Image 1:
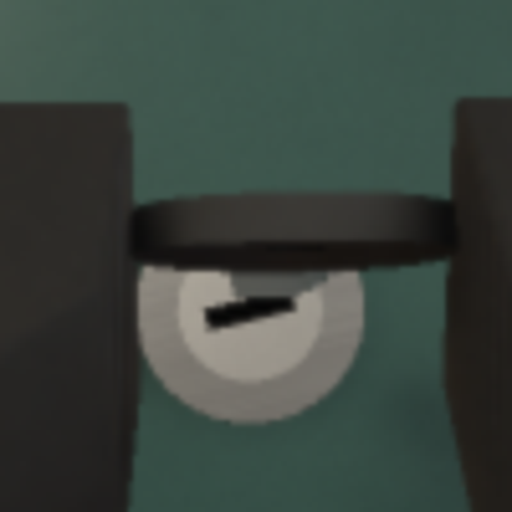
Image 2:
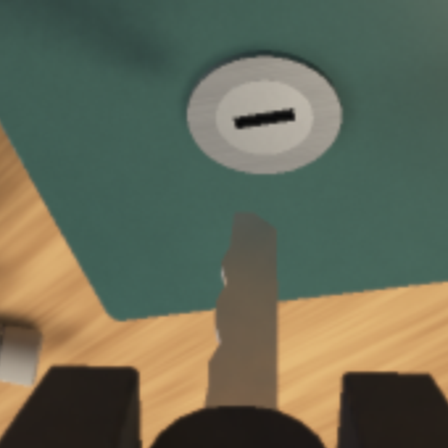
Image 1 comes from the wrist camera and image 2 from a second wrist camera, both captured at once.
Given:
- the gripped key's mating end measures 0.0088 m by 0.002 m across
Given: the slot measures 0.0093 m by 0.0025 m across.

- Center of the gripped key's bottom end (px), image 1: (281, 287)
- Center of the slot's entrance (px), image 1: (250, 309)
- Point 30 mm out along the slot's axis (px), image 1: (250, 285)
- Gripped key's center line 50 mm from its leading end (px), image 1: (297, 220)
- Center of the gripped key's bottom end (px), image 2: (243, 217)
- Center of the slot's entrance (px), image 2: (264, 118)
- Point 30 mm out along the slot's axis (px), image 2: (264, 269)
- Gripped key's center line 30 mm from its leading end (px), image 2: (239, 407)
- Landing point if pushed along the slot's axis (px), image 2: (245, 121)
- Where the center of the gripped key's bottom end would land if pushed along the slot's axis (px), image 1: (277, 303)

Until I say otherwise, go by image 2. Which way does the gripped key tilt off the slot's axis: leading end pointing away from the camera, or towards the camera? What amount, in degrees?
0 degrees

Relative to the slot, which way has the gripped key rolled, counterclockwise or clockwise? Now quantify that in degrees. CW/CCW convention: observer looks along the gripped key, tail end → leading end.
Clockwise, 13 degrees
